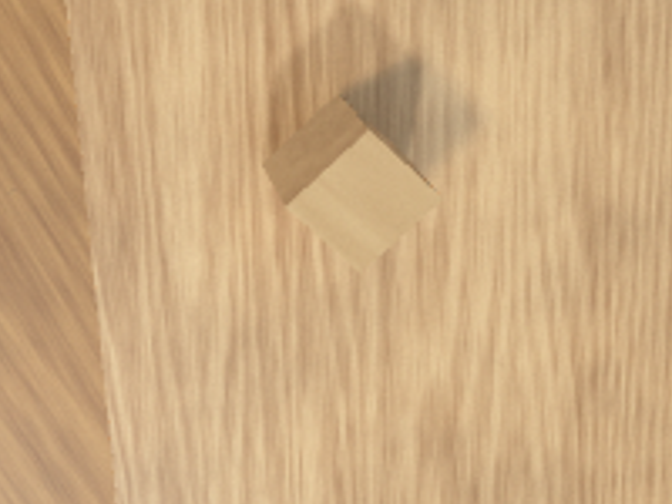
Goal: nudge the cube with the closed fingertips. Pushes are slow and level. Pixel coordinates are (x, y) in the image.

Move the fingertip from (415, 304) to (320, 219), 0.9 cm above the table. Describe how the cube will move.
It slides, and turns clockwise by about 35° (seen from above).
